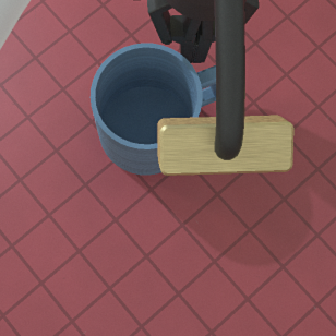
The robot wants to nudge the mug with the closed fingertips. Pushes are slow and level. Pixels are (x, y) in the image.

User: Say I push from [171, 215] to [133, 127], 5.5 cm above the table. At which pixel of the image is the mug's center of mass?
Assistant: [153, 113]

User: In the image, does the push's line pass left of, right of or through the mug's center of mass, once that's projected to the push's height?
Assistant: Left of it

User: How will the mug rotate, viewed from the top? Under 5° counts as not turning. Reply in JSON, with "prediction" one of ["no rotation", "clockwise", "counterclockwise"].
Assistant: {"prediction": "clockwise"}
